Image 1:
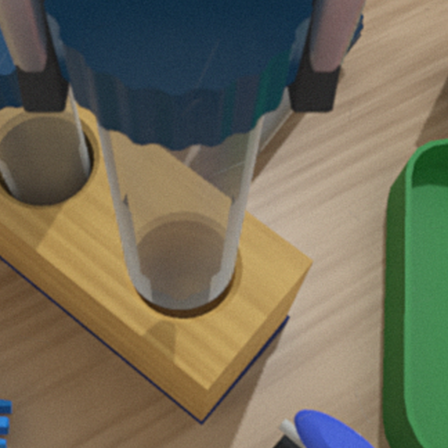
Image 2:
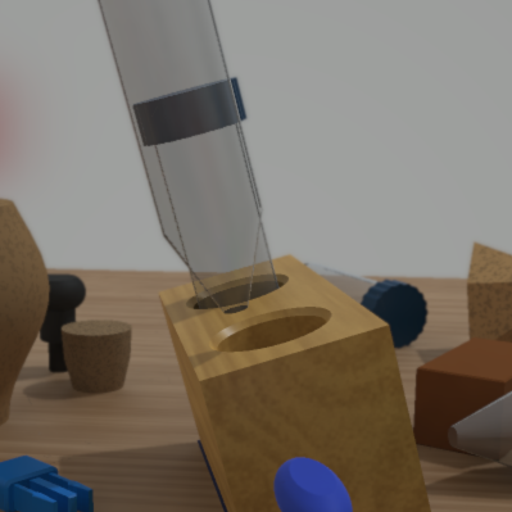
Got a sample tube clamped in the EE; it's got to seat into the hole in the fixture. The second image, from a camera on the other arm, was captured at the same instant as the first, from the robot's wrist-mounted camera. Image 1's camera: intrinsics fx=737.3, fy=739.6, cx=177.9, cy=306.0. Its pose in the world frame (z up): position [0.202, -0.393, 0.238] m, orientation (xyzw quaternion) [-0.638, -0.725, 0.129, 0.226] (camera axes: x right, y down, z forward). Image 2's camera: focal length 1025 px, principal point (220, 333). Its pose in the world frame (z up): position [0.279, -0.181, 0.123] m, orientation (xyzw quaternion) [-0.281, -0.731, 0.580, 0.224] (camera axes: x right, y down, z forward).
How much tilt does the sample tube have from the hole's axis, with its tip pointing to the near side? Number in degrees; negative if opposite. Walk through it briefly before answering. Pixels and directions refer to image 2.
If it were straight, the sample tube would be seen about 76° from end-on
It's seen about 76° from end-on
Its rear end leans 76 - 76 = 0°
Answer: 0
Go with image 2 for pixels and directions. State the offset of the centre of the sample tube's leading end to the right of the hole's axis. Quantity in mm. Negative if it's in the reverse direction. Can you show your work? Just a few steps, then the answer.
Tip at (235, 309), hole at (269, 328)
Gap along the axis ≈ 9.1 mm
Pushed straight in, it lands at (244, 341)
Its miss has a component of 27.8 px left
Scale that way ≈ 3.75 px/mm
Offset = 27.8 / 3.75 = 7.4 mm
Answer: -7.4
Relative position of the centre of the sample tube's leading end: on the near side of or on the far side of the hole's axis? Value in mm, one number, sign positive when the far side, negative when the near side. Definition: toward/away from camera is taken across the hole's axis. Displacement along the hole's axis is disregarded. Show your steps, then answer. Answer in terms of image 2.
Image 2: tip at (235, 309), hole at (269, 328)
Image 1: tip at (180, 288), hole at (183, 266)
Let g be the gap along the axis, d the offset away from image 2's camera, and s the offset to the right in image 2
s ≈ -7.4 mm
In image 2 it looks 7.0 mm out along the axis: 0.96 g + 0.26 d = 7.0
In image 1 it looks -0.7 mm across the axis (right is positive): -0.7 d + 0.71 s = -0.7
Solving: g = 9.1 mm, d = -6.5 mm
Answer: -6.5
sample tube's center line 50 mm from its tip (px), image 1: (180, 210)
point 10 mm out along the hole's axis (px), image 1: (183, 253)
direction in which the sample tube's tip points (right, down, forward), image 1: [0.00, 0.30, 0.95]
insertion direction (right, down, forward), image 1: [0.00, 0.30, 0.96]
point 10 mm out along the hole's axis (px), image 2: (260, 293)
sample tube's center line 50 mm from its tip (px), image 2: (186, 120)
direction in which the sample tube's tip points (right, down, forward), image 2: [0.25, 0.93, 0.25]
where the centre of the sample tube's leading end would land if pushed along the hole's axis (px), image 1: (180, 299)
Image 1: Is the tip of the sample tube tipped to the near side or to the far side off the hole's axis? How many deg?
0°
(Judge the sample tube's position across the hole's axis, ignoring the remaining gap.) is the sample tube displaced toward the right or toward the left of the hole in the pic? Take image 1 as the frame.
toward the left
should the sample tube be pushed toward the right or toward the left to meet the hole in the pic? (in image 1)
toward the right
